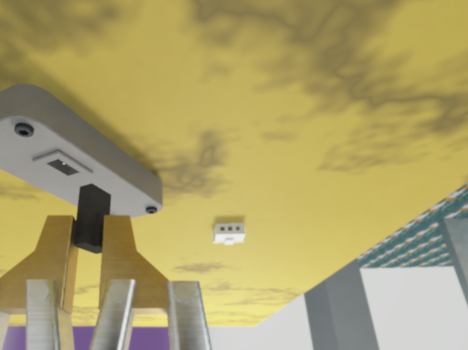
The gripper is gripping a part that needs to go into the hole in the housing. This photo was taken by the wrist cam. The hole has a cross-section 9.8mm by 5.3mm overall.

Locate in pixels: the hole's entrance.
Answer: [63, 167]
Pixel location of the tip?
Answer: [96, 190]
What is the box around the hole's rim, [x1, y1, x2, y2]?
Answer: [46, 159, 80, 175]
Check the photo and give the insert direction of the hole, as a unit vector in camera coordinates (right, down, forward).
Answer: [0.01, -0.91, 0.42]
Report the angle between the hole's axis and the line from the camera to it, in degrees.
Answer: 62°
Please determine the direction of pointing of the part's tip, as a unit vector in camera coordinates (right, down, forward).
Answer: [0.01, -0.91, 0.42]
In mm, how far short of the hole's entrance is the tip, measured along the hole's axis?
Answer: 9.7 mm
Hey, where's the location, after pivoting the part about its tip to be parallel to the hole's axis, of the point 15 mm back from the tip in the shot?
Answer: [91, 238]
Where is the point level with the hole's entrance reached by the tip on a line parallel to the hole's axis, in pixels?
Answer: [98, 161]
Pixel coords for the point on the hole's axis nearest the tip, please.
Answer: [59, 195]
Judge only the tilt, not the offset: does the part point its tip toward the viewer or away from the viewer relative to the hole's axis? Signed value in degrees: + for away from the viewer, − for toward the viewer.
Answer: 0
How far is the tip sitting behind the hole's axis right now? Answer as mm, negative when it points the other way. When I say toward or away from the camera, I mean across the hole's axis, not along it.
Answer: -6.7
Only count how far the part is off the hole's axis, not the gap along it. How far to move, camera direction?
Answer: 6.7 mm away from the camera.
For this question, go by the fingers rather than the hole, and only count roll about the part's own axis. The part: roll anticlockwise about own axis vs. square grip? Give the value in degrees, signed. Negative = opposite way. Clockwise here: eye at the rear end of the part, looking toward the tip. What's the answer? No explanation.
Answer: 31
